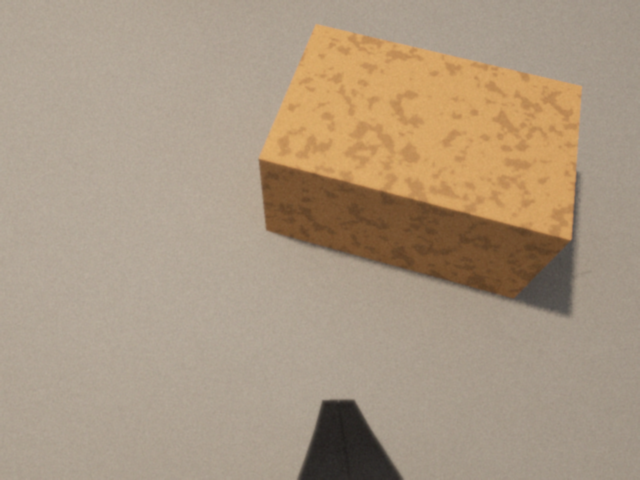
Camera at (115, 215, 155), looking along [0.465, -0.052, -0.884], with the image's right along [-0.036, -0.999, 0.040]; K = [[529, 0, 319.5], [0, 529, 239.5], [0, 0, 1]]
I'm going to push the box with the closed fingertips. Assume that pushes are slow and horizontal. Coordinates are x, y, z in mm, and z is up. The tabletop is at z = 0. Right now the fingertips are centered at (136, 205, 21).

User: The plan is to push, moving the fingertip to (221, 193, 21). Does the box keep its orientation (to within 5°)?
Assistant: No.
